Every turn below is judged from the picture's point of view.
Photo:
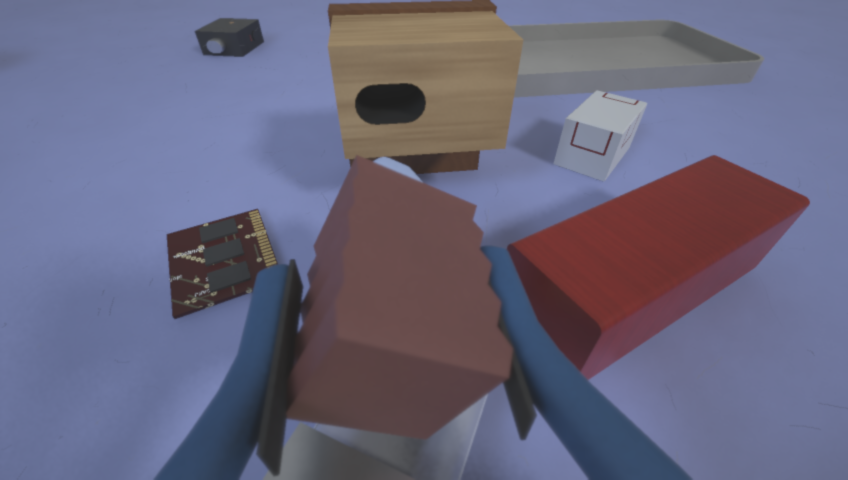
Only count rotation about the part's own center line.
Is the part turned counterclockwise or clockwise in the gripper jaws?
Clockwise
